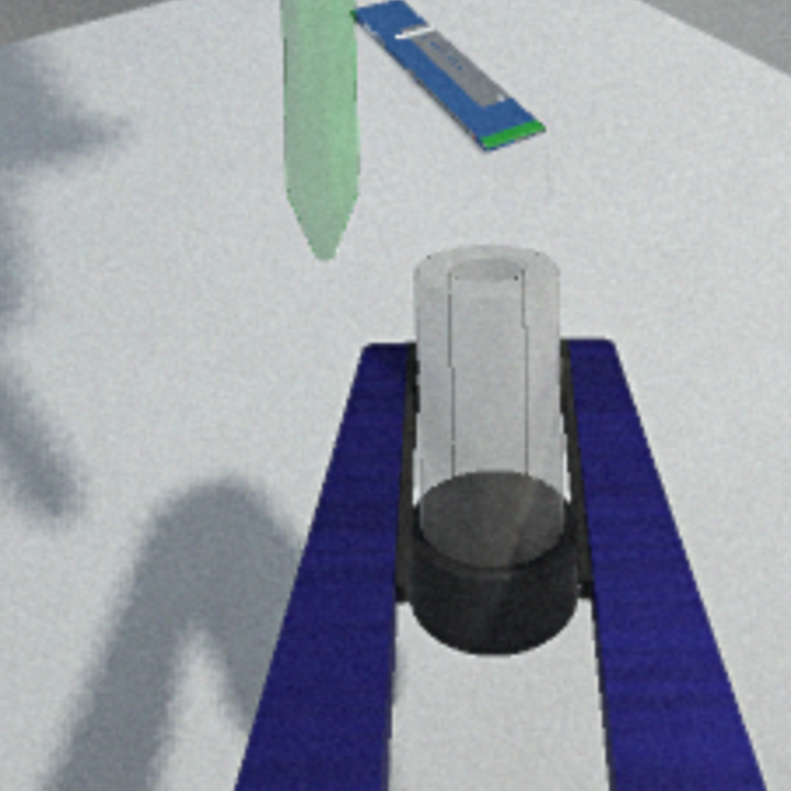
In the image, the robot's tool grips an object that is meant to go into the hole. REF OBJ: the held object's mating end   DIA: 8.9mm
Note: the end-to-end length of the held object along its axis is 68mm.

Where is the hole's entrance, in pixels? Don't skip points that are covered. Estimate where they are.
(486,266)
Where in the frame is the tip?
(324,257)
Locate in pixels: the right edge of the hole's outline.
(524,264)
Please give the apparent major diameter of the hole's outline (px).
76
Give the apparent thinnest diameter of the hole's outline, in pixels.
26
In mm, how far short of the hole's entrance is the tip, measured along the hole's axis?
2.4 mm
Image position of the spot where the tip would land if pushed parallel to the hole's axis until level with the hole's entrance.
(325,277)
